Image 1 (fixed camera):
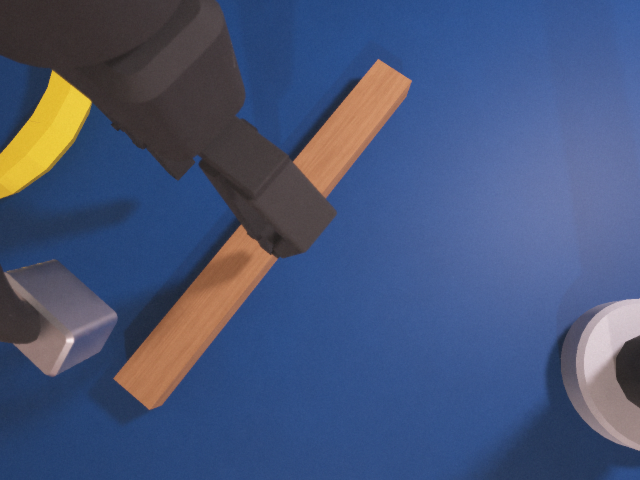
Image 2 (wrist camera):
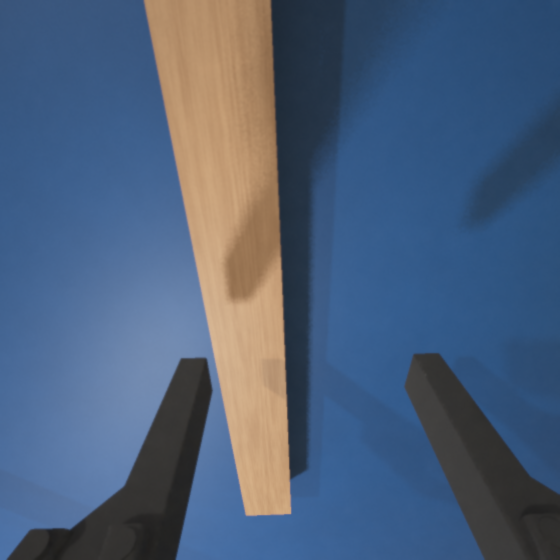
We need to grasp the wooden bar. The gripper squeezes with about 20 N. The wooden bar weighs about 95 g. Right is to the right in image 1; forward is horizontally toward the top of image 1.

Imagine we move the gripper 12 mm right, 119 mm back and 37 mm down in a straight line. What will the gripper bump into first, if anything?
The wooden bar
